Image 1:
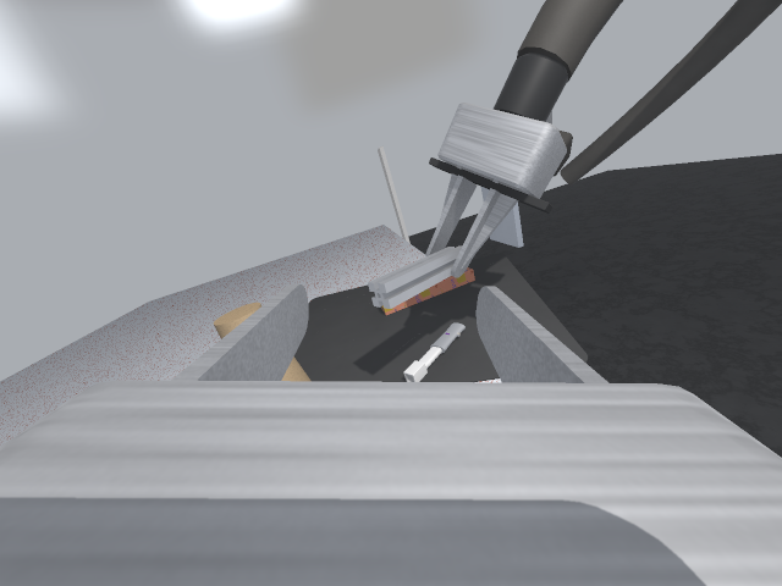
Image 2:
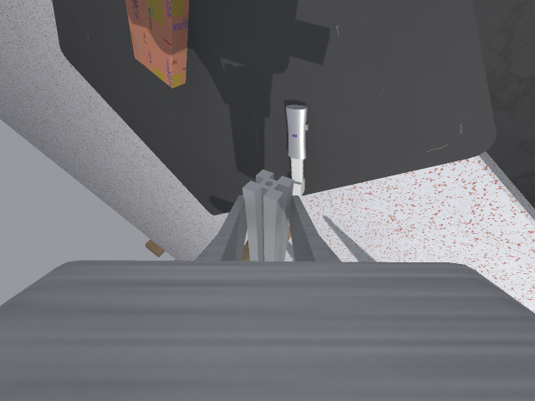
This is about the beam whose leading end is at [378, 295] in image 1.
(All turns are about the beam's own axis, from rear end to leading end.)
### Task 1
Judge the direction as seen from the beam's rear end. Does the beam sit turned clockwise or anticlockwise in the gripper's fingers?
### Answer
Clockwise
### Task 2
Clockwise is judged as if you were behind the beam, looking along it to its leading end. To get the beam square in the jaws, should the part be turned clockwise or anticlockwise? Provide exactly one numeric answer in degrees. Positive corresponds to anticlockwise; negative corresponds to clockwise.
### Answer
30
